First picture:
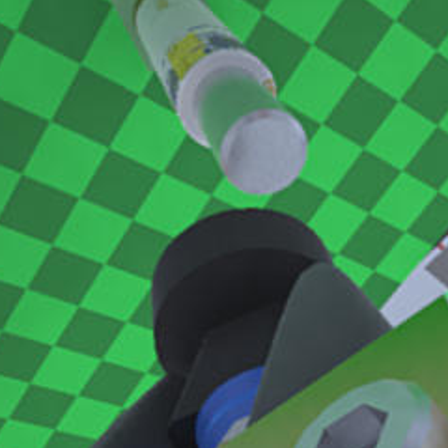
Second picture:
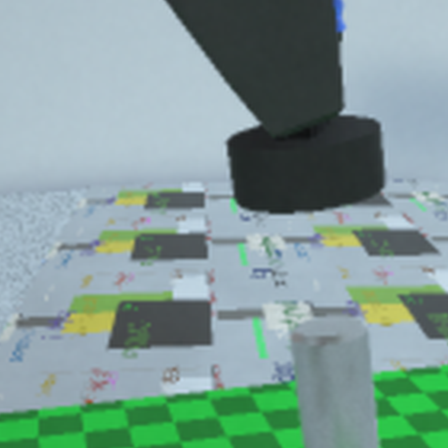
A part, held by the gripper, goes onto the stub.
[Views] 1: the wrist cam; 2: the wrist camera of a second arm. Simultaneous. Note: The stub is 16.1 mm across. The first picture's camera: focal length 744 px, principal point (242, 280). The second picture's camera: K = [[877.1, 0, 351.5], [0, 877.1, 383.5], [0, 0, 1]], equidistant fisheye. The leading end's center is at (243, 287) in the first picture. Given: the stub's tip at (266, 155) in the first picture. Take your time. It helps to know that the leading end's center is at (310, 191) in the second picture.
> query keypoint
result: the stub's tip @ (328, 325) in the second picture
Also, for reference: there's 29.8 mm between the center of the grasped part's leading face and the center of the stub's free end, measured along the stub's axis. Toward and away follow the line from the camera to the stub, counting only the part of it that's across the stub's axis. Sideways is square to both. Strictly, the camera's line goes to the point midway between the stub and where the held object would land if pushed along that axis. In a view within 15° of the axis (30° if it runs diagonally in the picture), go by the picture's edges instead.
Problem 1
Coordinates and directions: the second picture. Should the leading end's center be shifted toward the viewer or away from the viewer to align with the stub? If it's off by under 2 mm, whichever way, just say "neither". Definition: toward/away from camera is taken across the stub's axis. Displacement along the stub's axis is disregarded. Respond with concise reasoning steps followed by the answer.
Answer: The second picture: leading end at (310, 191), stub at (328, 325)
The first picture: leading end at (243, 287), stub at (266, 155)
Let g be the gap along the axis, d the offset away from the second picture's camera, and s the offset to the right in the second picture
s ≈ -0.8 mm
In the second picture it looks 24.2 mm out along the axis: 0.95 g + 0.3 d = 24.2
In the first picture it looks -13.9 mm across the axis (right is positive): 0.99 d + 0.13 s = -13.9
Solving: g = 29.9 mm, d = -13.9 mm
=> Away
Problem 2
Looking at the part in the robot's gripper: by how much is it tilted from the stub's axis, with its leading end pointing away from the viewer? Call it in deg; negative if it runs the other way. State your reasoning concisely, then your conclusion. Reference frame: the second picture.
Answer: If it were straight, the part would be seen about 81° from end-on
It's seen about 75° from end-on
Its rear end leans 81 - 75 = 6° toward the viewer, so its leading end points away from the viewer
=> 6
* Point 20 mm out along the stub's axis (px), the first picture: (298, 200)
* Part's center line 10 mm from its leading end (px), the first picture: (253, 329)
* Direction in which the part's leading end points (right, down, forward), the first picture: [-0.13, -0.56, 0.82]
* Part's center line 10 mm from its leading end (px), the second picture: (303, 136)
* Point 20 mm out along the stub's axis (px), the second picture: (318, 228)
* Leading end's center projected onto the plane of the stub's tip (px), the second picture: (326, 348)
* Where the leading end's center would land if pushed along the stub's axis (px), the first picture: (206, 205)
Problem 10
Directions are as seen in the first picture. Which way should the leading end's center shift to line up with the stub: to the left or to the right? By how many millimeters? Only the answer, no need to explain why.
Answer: 13.6 mm right
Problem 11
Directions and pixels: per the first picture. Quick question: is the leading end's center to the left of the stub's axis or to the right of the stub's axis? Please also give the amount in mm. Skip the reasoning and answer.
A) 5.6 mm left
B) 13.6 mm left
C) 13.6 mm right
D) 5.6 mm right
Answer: B
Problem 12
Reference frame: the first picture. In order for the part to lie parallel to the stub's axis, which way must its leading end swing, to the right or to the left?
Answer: Left
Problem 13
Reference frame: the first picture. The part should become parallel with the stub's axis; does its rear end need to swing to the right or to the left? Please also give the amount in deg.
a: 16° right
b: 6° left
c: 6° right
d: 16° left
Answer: c
